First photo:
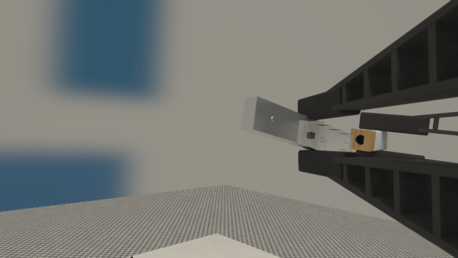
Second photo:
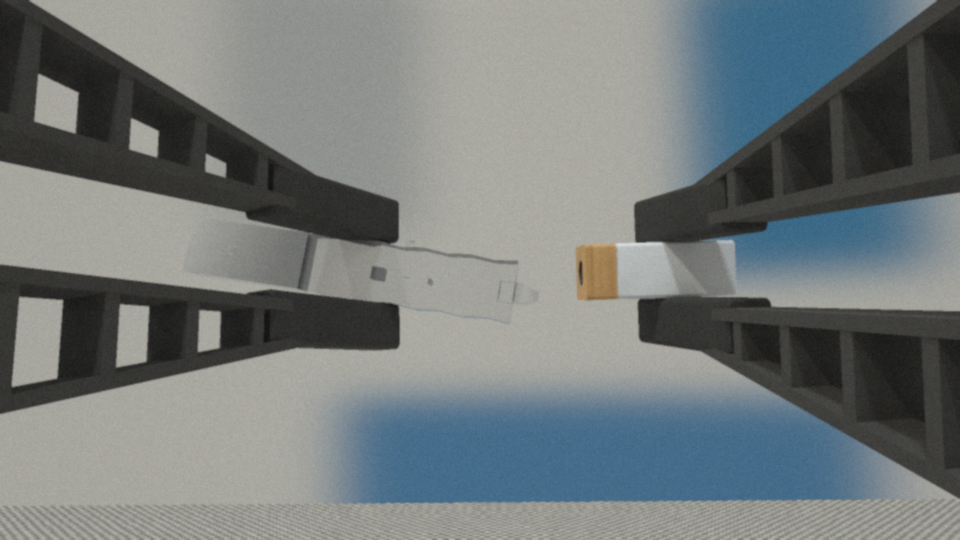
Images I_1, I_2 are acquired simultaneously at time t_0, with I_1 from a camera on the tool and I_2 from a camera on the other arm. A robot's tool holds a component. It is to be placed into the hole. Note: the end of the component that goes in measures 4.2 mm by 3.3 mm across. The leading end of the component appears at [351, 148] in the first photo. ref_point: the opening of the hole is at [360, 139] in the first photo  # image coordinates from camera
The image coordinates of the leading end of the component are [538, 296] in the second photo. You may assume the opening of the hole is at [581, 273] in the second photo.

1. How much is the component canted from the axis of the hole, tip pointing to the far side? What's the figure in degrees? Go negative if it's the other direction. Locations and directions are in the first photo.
-6.3
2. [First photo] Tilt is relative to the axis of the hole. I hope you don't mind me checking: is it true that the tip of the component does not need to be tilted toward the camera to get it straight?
Yes
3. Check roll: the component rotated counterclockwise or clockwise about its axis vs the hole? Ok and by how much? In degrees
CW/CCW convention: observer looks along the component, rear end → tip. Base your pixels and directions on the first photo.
Can't tell exactly from this view: somewhere between 9.0 degrees clockwise and 19.0 degrees counterclockwise. A closer look or another angle would help.
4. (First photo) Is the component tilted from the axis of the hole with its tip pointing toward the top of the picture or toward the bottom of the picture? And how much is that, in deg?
down, 11.5 degrees
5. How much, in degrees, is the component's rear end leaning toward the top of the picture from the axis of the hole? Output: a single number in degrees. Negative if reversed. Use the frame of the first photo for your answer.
11.5
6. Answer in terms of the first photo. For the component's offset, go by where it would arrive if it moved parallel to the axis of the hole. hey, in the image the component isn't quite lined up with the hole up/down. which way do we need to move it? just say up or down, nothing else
up
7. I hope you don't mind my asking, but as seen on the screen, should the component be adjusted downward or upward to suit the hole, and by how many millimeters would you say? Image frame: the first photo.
Upward, 4.1 mm
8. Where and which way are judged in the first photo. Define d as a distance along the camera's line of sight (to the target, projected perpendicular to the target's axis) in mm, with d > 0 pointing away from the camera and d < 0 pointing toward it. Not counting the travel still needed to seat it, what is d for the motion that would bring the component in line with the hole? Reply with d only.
-1.8
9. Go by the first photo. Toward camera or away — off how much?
1.8 mm away from the camera.
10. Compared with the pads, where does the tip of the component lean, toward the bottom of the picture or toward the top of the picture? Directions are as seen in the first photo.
down
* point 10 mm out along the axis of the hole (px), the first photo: [353, 140]
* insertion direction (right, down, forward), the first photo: [0.66, 0.02, 0.75]
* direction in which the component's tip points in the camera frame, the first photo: [0.74, 0.21, 0.65]
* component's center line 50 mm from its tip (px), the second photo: [295, 261]
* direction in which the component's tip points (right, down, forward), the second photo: [0.98, 0.14, -0.12]
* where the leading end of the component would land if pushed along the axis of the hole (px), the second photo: [580, 295]
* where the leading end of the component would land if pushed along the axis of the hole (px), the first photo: [357, 148]
